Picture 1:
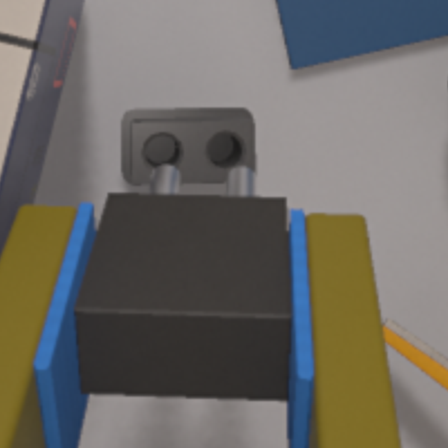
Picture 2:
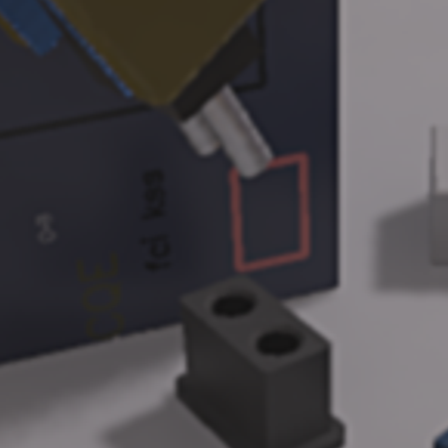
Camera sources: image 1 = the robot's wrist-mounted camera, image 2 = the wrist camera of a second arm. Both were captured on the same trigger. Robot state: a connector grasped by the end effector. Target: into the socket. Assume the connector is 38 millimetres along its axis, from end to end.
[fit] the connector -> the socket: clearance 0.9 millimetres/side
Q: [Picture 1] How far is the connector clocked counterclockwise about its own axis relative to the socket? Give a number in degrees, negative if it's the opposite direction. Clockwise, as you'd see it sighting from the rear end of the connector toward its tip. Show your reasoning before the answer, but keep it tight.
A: Across its tip, its midline runs from (152, 176) to (256, 179)
Matched to the socket, that would run from (152, 176) to (256, 179)
So it's rolled about 0°
Answer: 0
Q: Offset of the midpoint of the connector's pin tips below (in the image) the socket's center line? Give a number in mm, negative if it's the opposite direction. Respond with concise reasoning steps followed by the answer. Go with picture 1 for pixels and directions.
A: Tip at (203, 178), socket at (194, 152)
Gap along the axis ≈ 26.9 mm
Pushed straight in, it lands at (190, 161)
Its miss has a component of 9.3 px down in the image
Scale that way ≈ 5.31 px/mm
Offset = 9.3 / 5.31 = 1.8 mm
Answer: +1.8
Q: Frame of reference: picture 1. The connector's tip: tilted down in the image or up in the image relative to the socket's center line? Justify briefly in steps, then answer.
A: Tip at (203, 178)
30 mm back along its center line: (188, 308)
If it were straight, that would be at (226, 206)
The difference has a component of 106.0 px down in the image
At about 8.15 px/mm, that's 106.0 / 8.15 = 13.0 mm
Its rear end leans asin(13.0 / 30) = 26° that way, so its tip points up in the image
Answer: Up
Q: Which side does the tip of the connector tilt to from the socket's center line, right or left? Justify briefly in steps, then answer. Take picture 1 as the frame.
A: Tip at (203, 178)
30 mm back along its center line: (188, 308)
If it were straight, that would be at (226, 206)
The difference has a component of 34.9 px left
At about 7.99 px/mm, that's 34.9 / 7.99 = 4.4 mm
Its rear end leans asin(4.4 / 30) = 8° that way, so its tip points right
Answer: Right
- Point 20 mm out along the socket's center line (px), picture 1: (204, 162)
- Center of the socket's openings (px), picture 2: (253, 320)
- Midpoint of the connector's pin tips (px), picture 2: (232, 153)
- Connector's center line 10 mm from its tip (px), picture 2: (193, 95)
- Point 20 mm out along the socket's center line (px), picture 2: (248, 197)
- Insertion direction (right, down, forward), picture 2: [0.06, 0.78, 0.62]
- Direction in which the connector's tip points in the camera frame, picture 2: [0.50, 0.61, 0.61]
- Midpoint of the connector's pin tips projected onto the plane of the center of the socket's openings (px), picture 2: (241, 322)
